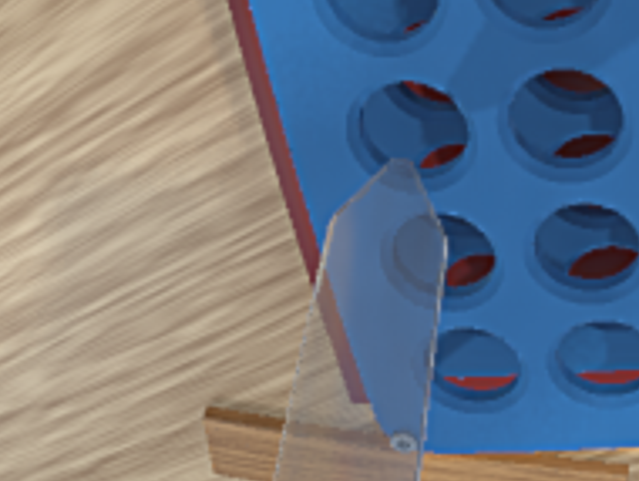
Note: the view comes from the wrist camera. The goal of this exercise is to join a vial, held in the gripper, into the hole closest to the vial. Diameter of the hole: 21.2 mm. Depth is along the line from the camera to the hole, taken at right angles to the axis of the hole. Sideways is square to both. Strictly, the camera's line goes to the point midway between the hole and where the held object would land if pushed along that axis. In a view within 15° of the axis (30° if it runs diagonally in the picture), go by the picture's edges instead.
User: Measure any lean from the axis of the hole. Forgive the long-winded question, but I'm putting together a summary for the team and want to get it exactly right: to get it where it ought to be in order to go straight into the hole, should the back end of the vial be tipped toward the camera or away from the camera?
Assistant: Toward
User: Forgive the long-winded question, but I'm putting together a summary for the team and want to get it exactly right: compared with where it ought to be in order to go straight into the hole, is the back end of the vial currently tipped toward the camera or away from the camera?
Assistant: Away
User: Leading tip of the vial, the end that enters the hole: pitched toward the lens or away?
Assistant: Toward the lens
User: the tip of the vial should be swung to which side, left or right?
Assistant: right
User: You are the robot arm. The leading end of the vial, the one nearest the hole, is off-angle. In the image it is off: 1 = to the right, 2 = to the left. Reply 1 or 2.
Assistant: 2
